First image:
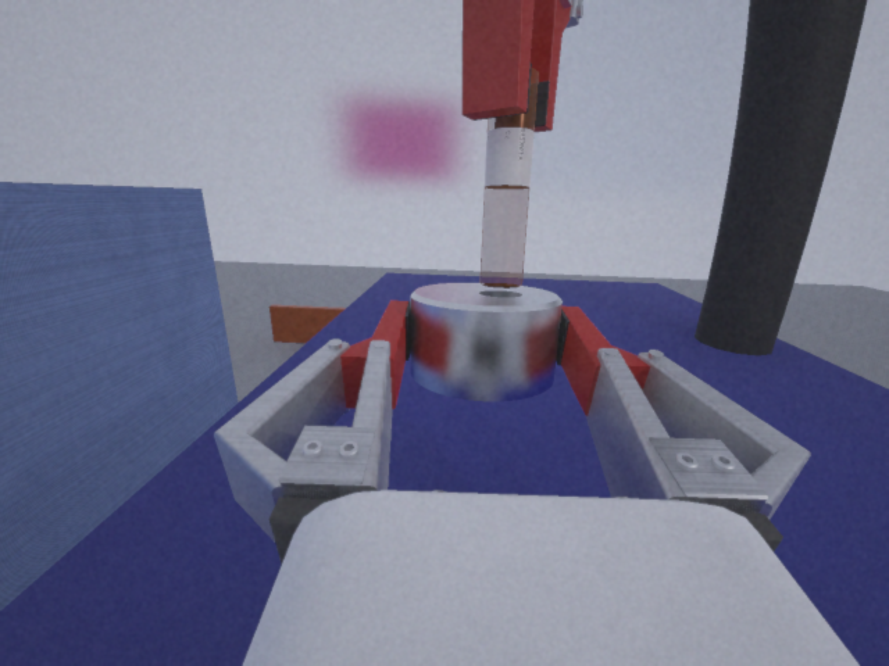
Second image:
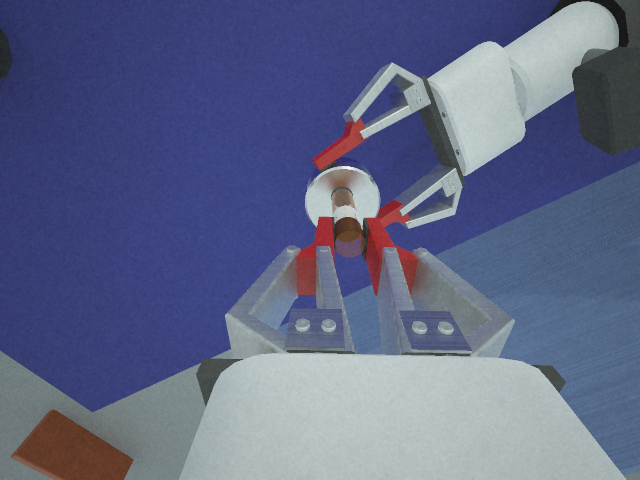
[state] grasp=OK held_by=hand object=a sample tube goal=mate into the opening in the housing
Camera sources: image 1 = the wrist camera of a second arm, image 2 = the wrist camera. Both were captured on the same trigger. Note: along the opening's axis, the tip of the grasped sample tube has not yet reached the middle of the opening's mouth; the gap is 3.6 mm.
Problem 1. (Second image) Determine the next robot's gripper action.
It's lined up and straight, so slide it straight in.
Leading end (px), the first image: (500, 285)
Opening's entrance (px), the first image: (500, 293)
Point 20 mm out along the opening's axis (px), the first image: (503, 245)
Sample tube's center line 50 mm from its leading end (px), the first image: (508, 157)
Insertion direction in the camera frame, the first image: [-0.02, 0.96, 0.26]
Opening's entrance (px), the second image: (342, 197)
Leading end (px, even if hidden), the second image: (342, 198)
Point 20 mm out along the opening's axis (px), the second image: (343, 205)
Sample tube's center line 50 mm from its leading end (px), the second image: (346, 224)
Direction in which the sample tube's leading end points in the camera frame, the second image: [0.01, -0.47, 0.88]
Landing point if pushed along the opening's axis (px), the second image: (341, 197)
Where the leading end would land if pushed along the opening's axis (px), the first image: (500, 293)
